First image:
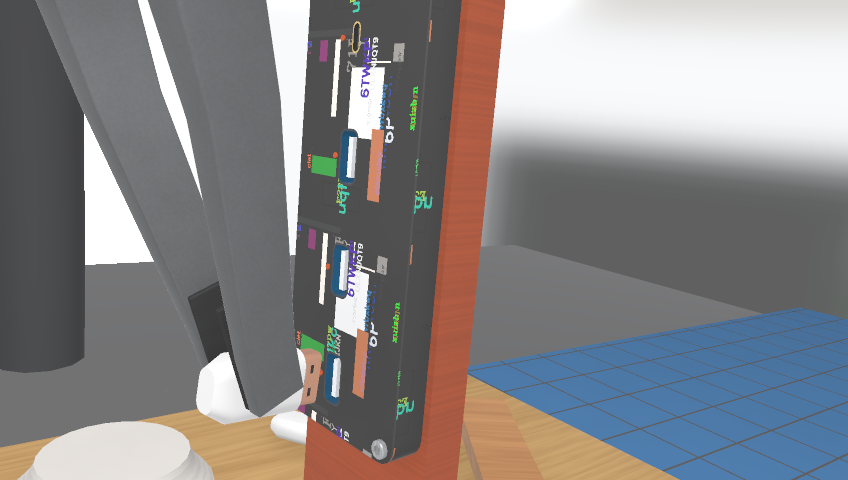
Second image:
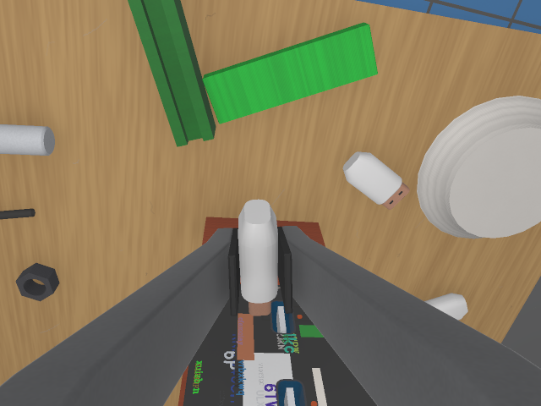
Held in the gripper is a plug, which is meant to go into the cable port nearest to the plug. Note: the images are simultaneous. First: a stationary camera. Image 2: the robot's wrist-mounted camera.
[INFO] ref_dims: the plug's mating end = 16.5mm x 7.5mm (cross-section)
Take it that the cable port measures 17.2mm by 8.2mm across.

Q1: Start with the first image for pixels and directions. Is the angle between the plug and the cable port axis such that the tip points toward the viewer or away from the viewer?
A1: away
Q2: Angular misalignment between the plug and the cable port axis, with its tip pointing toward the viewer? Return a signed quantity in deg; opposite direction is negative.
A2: -8
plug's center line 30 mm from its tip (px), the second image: [257, 231]
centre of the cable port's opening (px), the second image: [282, 316]
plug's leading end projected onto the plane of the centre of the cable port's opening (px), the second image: [255, 331]
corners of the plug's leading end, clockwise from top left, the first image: [307, 346], [323, 353], [315, 404], [300, 396]
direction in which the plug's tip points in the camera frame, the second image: [0.00, 0.82, 0.58]
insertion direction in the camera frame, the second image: [-0.09, 0.87, 0.48]
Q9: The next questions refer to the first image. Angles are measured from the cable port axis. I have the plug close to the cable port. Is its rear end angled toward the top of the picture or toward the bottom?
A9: Top
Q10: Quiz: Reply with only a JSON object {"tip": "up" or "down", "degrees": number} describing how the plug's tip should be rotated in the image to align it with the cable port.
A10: {"tip": "up", "degrees": 3}
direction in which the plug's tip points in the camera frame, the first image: [0.65, 0.05, 0.75]
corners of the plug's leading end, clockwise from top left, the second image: [248, 281], [268, 280], [271, 315], [249, 316]
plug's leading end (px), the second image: [259, 297]
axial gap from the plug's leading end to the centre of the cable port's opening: 16.2 mm
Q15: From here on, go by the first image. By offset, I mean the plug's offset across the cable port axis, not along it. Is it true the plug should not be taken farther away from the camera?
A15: No
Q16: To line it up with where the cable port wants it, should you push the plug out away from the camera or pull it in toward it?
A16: Push out
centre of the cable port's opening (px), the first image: [332, 378]
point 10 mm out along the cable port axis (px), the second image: [285, 296]
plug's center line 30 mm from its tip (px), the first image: [229, 387]
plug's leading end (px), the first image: [311, 375]
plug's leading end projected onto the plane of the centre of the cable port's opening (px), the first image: [352, 366]
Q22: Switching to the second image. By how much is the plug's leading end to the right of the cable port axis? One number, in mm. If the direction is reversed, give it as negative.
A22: -9.3
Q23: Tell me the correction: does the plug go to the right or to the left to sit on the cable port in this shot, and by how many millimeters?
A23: To the right, 9.3 millimeters
